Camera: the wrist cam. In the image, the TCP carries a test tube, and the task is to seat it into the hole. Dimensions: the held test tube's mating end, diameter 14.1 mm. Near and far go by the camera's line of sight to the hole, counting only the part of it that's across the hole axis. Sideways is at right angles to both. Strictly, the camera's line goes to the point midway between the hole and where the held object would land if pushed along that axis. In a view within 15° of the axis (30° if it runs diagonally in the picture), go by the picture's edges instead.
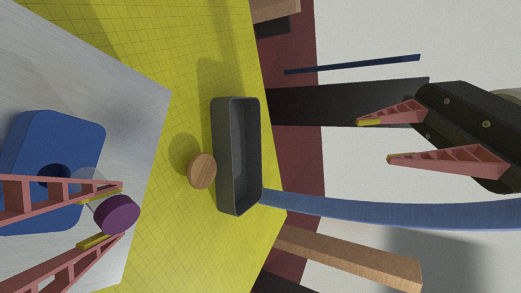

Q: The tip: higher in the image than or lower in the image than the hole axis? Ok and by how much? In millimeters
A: 4.4 mm higher
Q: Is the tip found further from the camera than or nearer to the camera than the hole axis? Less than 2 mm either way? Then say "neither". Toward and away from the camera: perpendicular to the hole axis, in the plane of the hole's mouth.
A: Further
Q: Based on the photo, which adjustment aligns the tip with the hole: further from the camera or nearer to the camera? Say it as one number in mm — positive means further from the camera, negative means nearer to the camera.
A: -3.7
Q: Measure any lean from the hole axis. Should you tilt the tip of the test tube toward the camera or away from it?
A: away
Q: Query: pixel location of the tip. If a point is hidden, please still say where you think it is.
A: [84, 177]
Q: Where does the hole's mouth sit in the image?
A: [54, 175]
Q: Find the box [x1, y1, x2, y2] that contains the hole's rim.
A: [36, 163, 70, 188]
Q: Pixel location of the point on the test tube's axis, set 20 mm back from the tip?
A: [100, 195]
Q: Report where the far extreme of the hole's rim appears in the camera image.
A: [68, 180]
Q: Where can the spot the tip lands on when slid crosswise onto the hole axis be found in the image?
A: [72, 182]
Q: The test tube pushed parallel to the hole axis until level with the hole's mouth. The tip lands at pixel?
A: [66, 171]
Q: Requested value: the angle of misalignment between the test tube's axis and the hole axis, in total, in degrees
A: 20.0
